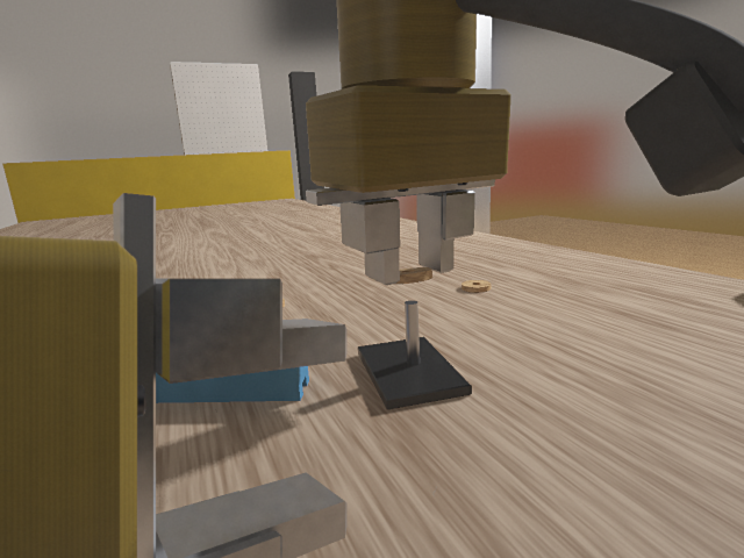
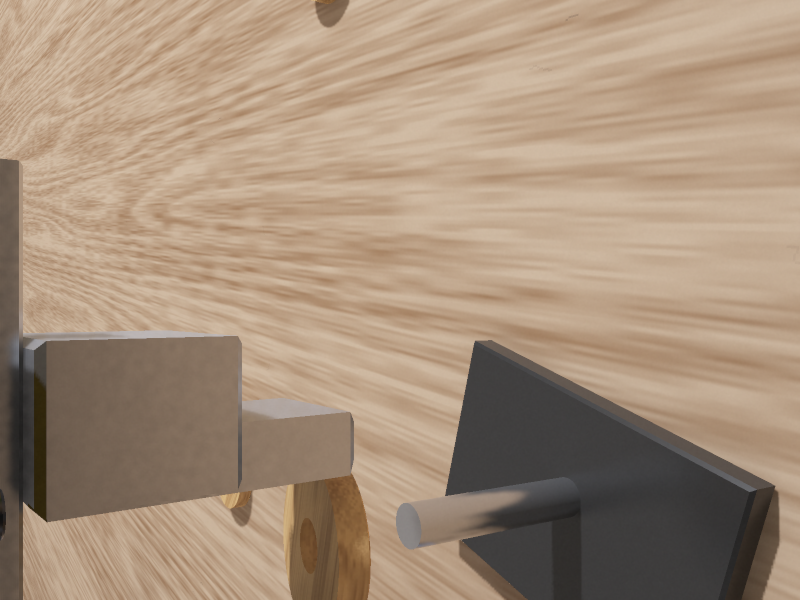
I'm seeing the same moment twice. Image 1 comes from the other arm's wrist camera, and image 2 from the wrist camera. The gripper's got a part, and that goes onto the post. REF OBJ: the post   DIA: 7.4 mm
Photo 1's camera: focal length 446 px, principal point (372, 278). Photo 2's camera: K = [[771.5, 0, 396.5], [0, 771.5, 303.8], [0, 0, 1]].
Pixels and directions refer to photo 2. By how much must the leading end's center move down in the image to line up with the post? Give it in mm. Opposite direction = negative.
-0.5
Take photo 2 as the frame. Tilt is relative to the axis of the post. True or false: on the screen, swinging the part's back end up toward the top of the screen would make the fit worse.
True
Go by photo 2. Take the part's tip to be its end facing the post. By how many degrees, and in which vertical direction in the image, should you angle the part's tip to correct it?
3.3° up
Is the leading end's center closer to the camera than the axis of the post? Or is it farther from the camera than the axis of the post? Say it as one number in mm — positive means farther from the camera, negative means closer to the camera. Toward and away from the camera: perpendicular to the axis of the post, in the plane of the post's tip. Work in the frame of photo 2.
0.7
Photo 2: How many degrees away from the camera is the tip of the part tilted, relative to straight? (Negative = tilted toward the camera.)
-7.2°
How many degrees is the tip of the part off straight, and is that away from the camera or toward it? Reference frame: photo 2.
7.2°, toward the camera
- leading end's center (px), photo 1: (408, 280)
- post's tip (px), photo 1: (411, 302)
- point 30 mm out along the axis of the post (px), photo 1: (409, 247)
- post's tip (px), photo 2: (408, 526)
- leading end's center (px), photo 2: (338, 541)
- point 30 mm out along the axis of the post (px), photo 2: (230, 558)
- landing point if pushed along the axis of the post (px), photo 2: (406, 529)
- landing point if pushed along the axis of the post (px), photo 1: (409, 302)
